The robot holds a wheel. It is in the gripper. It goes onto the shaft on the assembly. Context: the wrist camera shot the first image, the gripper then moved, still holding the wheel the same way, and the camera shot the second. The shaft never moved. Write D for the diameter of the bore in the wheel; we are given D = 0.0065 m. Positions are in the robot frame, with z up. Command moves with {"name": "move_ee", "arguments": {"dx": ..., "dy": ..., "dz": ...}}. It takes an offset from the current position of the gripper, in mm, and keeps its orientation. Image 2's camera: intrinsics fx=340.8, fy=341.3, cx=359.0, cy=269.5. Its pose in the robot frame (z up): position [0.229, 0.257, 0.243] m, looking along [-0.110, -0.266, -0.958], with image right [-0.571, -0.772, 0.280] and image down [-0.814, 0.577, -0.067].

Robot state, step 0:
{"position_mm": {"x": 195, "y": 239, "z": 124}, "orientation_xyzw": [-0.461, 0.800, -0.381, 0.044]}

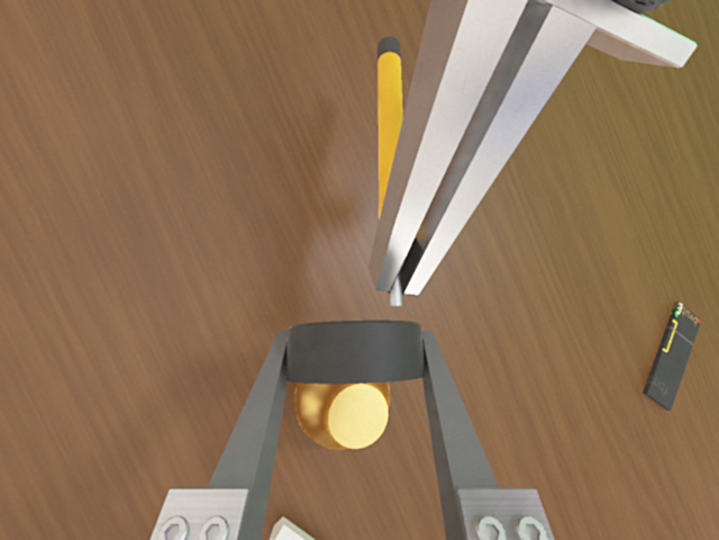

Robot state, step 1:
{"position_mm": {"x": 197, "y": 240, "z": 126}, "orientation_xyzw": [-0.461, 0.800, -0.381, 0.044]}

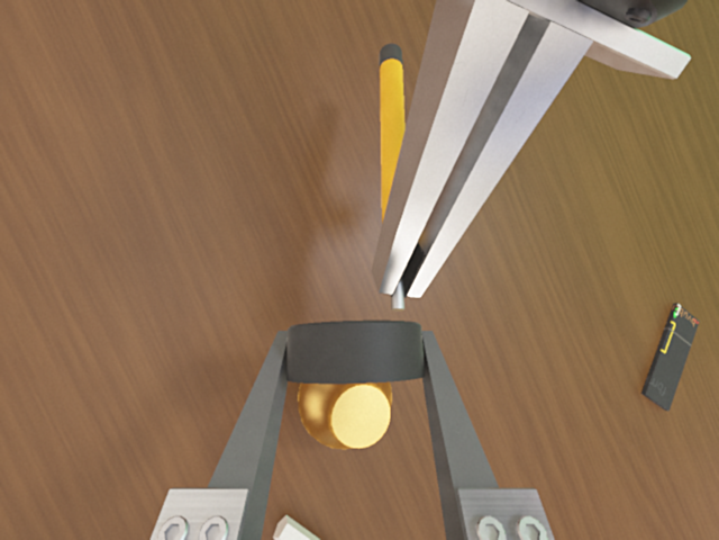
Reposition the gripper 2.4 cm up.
{"name": "move_ee", "arguments": {"dx": 0, "dy": 0, "dz": 24}}
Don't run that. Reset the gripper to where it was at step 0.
{"name": "move_ee", "arguments": {"dx": -2, "dy": -1, "dz": -2}}
